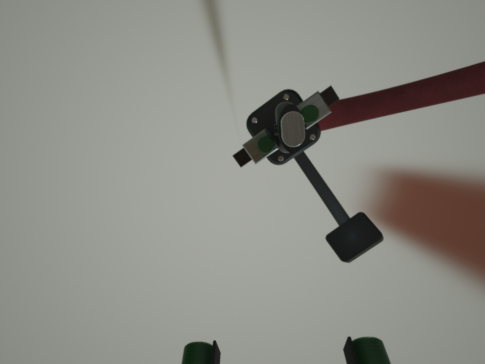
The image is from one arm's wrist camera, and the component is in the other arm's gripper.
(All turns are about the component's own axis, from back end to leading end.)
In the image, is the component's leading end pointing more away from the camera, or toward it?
Toward

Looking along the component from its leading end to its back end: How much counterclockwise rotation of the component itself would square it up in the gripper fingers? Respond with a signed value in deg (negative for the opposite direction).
30

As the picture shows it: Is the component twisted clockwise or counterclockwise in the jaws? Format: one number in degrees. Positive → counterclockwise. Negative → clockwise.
-30

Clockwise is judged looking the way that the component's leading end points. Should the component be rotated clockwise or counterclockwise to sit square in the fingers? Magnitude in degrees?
Clockwise, 30°
